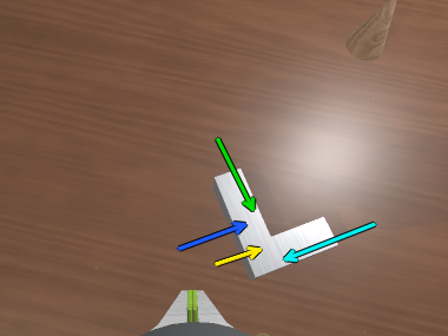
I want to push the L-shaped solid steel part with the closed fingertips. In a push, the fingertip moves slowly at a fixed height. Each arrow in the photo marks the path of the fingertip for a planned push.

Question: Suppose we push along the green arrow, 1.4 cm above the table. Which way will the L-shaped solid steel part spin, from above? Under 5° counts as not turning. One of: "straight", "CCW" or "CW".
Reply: straight
